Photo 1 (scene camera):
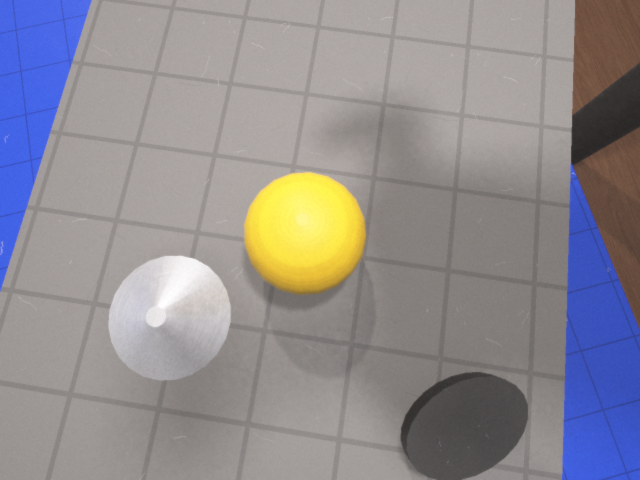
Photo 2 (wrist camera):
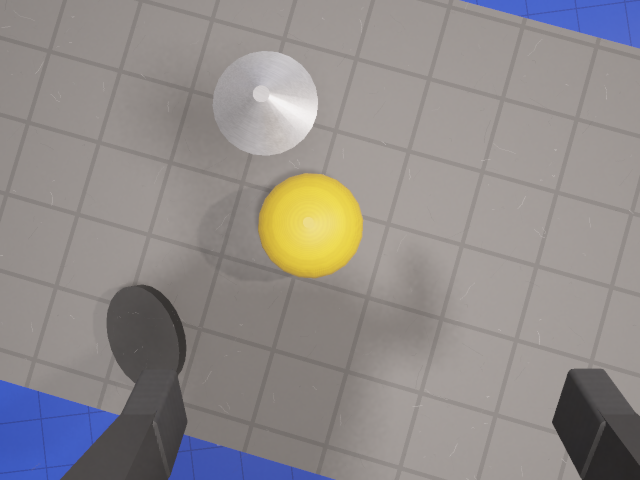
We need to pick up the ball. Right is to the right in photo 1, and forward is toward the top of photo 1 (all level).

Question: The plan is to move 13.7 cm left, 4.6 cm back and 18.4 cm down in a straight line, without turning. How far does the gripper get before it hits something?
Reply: About 21.6 cm
